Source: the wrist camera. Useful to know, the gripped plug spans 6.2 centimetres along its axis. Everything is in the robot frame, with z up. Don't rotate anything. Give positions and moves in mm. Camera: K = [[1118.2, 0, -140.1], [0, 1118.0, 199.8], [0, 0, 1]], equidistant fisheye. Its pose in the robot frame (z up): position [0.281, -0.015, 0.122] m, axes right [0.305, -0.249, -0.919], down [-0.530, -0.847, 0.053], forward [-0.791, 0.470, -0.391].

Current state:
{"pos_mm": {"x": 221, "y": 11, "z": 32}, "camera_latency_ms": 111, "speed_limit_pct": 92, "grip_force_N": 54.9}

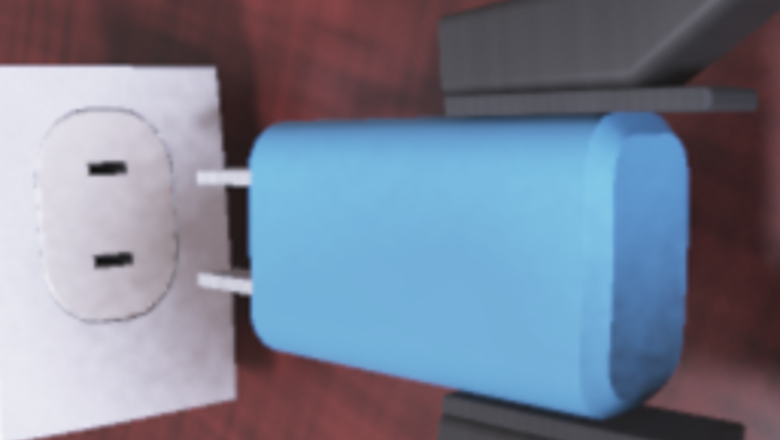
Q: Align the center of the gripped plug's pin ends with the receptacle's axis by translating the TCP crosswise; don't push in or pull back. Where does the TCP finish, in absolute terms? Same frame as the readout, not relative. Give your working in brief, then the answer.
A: Now at {"x": 221, "y": 11, "z": 32}
Move by {"x": 1, "y": 2, "z": 3}
x: 221 + 1 = 222
y: 11 + 2 = 13
z: 32 + 3 = 35
Answer: {"x": 222, "y": 13, "z": 35}
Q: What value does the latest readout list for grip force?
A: 54.9 N
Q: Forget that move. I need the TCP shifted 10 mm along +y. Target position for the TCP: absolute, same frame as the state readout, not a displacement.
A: {"x": 221, "y": 21, "z": 32}
